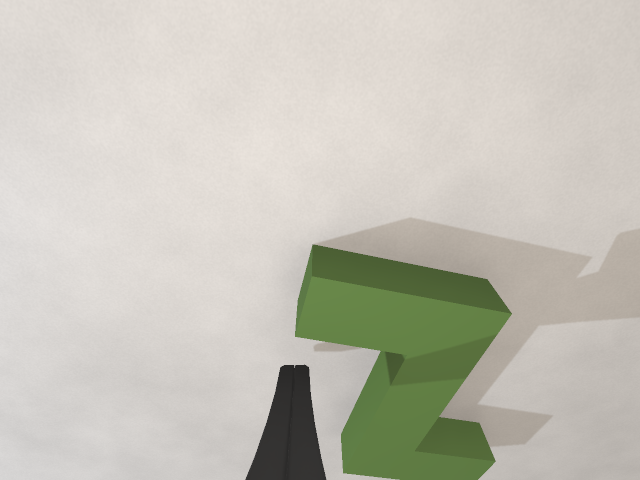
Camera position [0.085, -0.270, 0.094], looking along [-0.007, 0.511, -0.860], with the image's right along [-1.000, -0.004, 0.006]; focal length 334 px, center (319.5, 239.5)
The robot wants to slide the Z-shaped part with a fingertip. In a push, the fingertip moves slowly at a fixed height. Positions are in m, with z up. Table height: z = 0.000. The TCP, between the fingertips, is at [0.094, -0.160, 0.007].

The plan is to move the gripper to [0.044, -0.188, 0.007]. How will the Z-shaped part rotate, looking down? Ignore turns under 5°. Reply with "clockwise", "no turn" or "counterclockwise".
clockwise

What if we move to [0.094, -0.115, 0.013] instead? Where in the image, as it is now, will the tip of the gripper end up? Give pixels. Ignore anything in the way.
[297, 446]

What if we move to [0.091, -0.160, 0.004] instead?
[303, 362]

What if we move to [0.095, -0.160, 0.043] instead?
[284, 467]
